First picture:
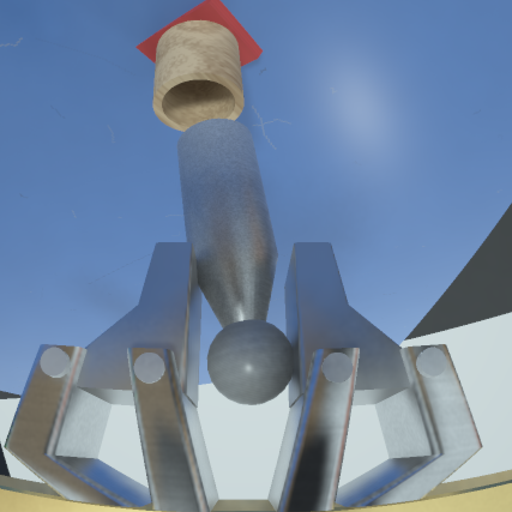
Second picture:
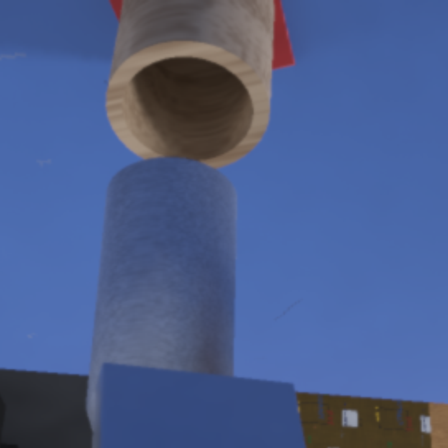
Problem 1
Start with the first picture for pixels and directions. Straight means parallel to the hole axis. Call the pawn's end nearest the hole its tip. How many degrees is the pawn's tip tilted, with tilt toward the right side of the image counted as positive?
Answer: -5°
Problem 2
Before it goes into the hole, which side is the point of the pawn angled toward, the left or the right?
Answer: It's angled toward the left.
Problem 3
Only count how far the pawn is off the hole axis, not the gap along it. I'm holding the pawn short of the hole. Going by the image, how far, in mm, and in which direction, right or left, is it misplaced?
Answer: 3.4 mm, right
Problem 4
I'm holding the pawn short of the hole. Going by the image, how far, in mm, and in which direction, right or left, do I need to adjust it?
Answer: 3.4 mm, left
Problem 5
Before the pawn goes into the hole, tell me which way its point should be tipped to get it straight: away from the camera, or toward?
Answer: Toward
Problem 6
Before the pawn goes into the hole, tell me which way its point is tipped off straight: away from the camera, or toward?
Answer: Away
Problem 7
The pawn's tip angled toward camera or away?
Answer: away
